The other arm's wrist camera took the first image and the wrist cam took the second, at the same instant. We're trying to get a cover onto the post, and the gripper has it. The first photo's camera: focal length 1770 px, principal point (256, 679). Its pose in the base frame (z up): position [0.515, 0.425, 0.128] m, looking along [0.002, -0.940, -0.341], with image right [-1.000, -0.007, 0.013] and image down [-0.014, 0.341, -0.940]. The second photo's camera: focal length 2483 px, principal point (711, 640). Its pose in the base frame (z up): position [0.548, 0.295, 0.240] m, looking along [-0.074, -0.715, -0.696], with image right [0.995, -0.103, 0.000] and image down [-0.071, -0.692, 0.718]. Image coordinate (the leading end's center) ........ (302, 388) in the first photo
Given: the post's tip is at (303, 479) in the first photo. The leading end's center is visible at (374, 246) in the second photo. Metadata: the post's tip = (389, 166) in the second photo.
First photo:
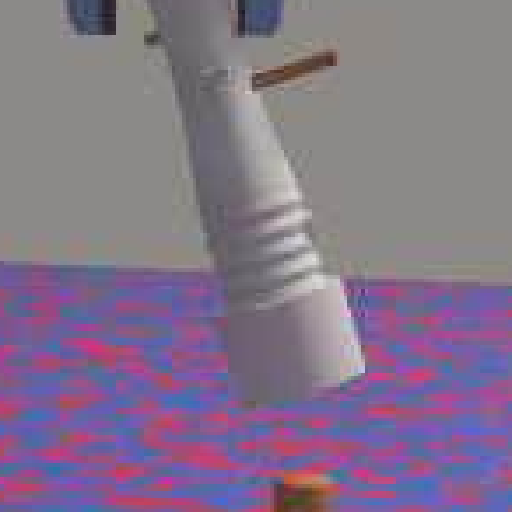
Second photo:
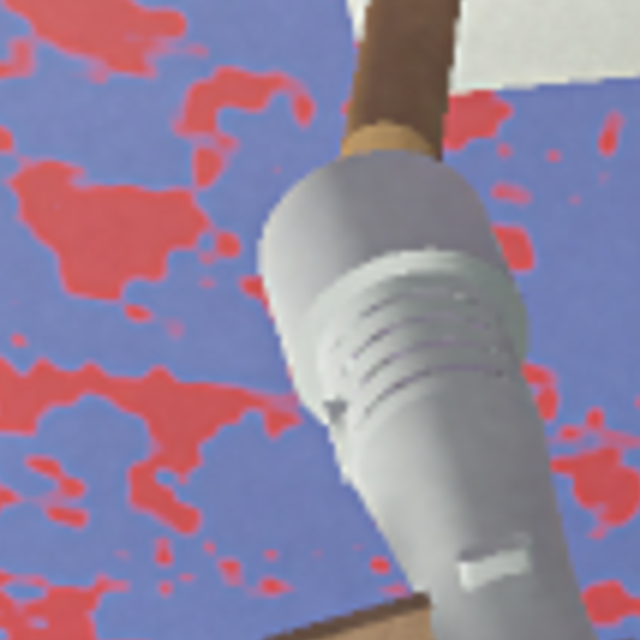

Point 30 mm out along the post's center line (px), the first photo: (308, 265)
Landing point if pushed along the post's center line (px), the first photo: (300, 482)
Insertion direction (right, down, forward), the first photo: [-0.01, 0.94, 0.34]

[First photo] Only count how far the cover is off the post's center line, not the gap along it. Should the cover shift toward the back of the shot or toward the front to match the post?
Toward the back

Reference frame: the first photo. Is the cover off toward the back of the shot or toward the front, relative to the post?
Toward the front

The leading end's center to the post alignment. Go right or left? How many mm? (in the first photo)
0 mm
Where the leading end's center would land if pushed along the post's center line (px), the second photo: (390, 147)
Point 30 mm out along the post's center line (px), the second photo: (352, 403)

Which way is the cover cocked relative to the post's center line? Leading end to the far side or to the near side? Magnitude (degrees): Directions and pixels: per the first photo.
Near side, 1.9°

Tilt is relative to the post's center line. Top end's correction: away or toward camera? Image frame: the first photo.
toward
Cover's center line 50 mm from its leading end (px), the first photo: (195, 22)
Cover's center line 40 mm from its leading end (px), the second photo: (500, 593)

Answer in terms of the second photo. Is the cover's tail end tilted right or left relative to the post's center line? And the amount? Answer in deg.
Right, 17.2°
